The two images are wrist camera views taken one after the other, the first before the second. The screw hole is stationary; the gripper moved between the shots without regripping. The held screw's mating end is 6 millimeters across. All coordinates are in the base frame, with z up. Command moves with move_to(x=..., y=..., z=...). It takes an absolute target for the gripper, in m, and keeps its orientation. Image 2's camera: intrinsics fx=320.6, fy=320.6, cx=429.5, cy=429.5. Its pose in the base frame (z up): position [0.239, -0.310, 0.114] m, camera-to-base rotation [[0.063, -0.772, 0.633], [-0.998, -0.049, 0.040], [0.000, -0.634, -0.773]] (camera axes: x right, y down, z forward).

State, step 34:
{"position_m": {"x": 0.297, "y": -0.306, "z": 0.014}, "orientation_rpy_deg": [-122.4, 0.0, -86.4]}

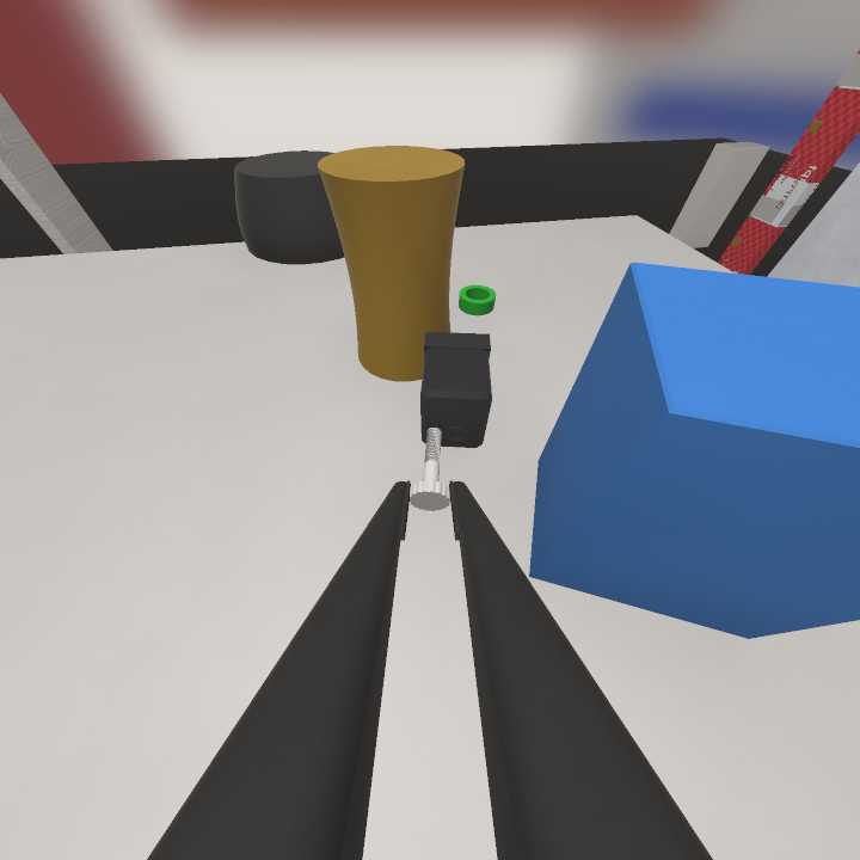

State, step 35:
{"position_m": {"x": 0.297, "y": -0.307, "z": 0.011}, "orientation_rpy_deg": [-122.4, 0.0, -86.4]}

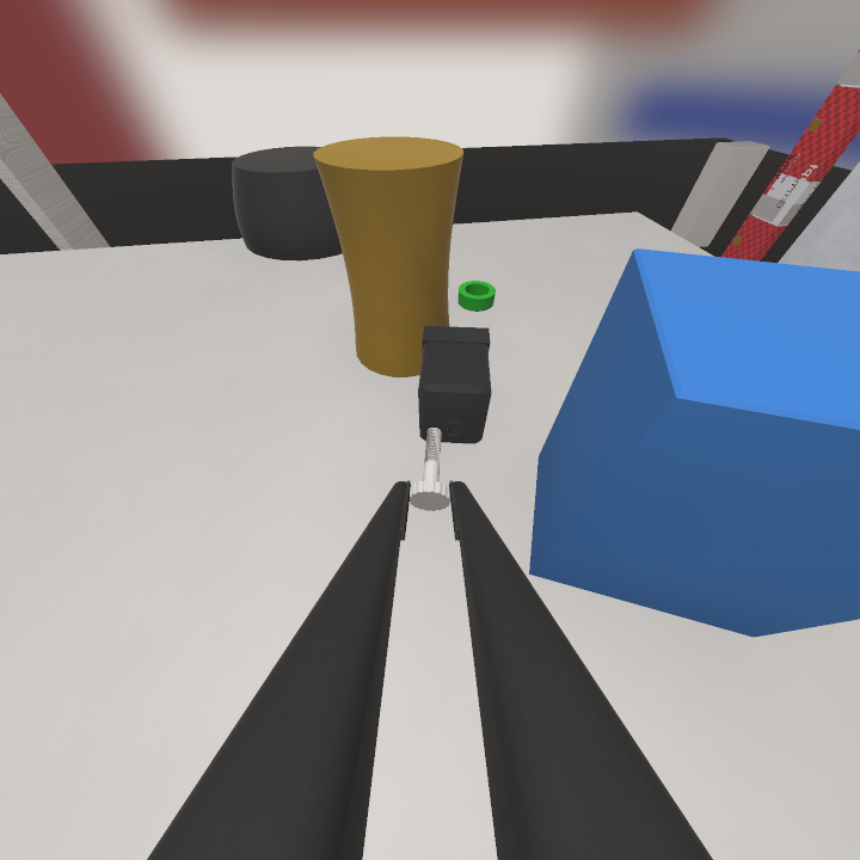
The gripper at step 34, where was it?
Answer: {"x": 0.297, "y": -0.306, "z": 0.014}

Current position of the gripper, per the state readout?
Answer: {"x": 0.297, "y": -0.307, "z": 0.011}
